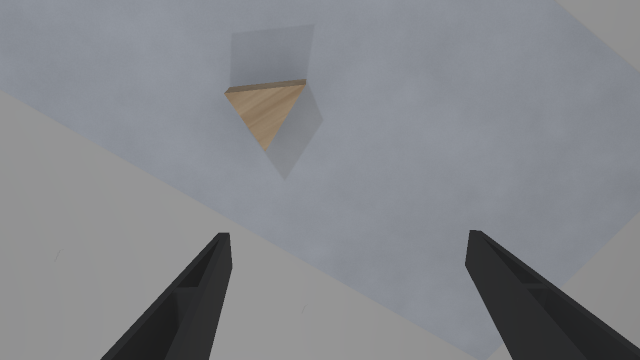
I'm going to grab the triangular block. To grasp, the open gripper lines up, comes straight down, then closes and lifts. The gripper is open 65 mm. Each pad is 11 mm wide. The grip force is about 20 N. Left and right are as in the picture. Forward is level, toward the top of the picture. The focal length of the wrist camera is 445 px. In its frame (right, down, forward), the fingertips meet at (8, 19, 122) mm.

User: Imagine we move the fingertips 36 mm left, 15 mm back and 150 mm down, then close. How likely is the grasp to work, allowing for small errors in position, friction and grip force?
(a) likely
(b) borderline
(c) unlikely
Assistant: b
